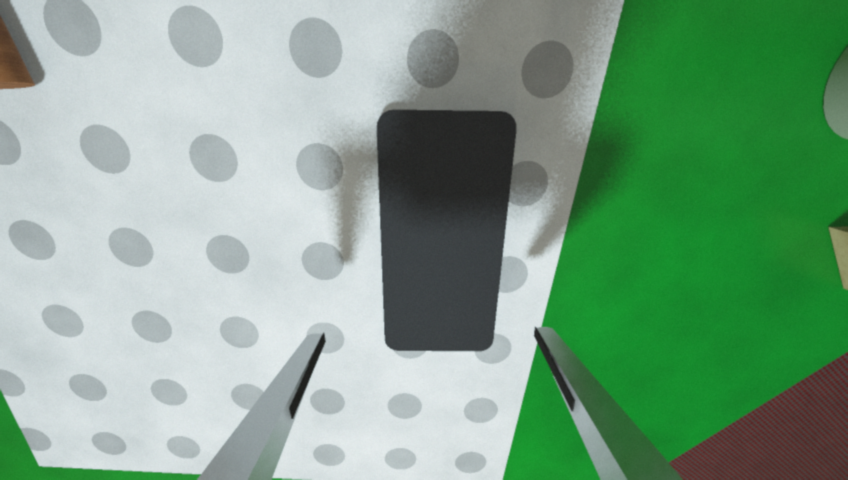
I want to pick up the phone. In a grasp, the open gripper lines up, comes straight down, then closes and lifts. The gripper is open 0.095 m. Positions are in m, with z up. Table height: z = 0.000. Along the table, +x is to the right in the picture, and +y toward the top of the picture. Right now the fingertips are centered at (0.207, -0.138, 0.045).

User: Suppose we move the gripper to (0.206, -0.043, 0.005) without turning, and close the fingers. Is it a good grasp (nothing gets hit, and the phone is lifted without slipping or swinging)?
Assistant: No
